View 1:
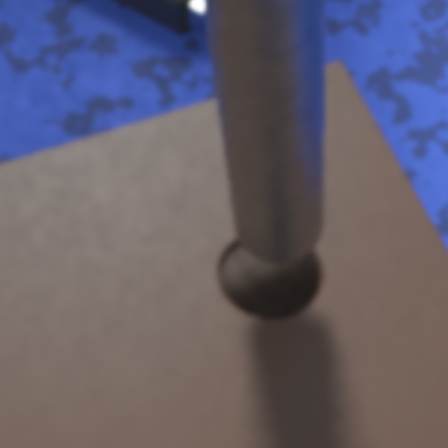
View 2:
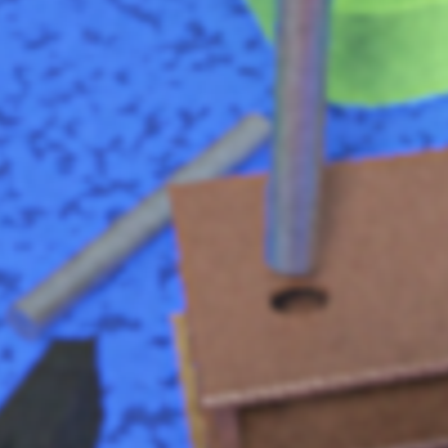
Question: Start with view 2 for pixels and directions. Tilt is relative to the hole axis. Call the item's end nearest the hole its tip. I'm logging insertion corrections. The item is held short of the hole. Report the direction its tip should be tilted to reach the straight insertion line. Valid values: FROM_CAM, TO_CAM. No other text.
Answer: FROM_CAM

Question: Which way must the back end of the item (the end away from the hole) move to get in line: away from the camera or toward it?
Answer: Toward it

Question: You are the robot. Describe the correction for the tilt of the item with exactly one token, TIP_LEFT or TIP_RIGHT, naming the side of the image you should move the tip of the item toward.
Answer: TIP_RIGHT

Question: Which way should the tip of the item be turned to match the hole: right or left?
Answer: Right

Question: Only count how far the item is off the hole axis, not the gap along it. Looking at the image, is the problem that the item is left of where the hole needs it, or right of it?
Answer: It's left of it.

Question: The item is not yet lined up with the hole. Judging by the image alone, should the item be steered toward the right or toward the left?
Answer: Toward the right

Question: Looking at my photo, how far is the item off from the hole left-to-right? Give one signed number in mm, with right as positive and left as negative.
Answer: -0.7 mm

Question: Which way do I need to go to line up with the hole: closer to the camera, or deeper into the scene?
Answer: Deeper into the scene.

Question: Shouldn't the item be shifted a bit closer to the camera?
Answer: No

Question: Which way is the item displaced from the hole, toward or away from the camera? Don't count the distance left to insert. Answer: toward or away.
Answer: toward
